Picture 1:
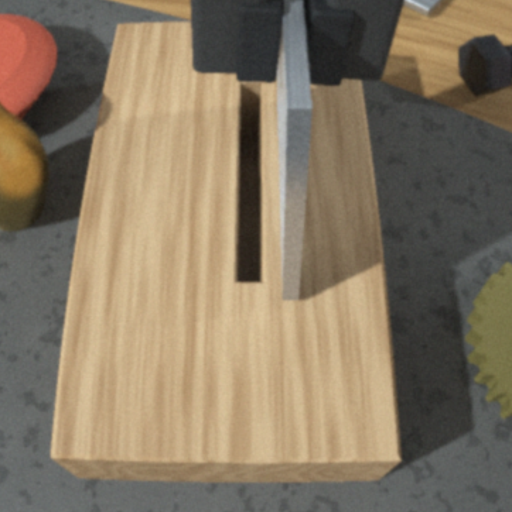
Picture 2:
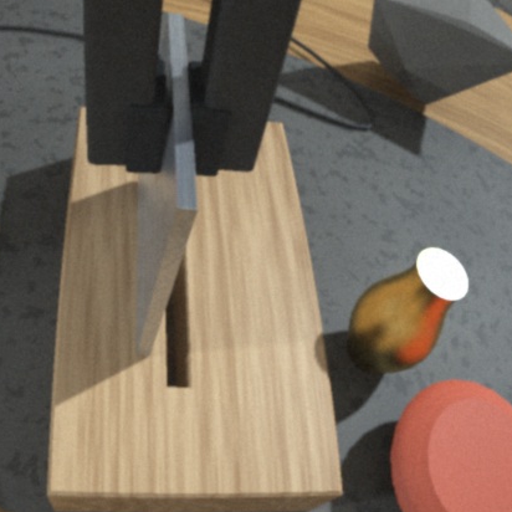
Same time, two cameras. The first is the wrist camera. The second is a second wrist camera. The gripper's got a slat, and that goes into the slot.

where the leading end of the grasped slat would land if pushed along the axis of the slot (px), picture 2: [143, 258]
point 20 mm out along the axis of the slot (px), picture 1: [251, 115]
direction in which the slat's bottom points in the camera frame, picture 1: [0.01, 0.44, 0.90]
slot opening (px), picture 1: [250, 169]
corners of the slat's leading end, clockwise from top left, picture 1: [277, 101], [290, 101], [298, 300], [282, 301]
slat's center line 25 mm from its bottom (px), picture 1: [288, 118]
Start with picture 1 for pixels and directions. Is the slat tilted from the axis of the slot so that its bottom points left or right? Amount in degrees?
right, 2.6 degrees
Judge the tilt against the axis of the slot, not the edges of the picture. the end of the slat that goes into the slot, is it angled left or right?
right
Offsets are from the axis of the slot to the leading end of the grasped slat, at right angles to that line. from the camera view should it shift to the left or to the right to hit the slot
to the left
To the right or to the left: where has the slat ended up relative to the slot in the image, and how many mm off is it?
To the right, 9.2 mm
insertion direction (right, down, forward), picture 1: [-0.03, 0.42, 0.91]
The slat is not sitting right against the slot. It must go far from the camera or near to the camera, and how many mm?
Far from the camera, by 6.3 mm.
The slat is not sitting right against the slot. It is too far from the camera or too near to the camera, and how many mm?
Too near to the camera, by 6.3 mm.
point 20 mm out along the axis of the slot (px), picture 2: [185, 236]
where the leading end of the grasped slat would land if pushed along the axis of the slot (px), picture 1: [286, 191]
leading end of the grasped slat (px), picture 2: [143, 256]
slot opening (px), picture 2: [175, 280]
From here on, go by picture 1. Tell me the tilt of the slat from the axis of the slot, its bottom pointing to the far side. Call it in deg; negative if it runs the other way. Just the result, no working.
-1.1
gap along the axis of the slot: 0.9 mm
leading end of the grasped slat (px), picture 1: [286, 189]
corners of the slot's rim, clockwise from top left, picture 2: [162, 194], [181, 195], [189, 386], [166, 386]
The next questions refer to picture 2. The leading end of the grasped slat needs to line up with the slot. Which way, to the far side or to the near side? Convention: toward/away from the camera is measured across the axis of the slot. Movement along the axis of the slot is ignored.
near side
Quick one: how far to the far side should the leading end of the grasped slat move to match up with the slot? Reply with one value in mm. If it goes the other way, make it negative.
-5.3
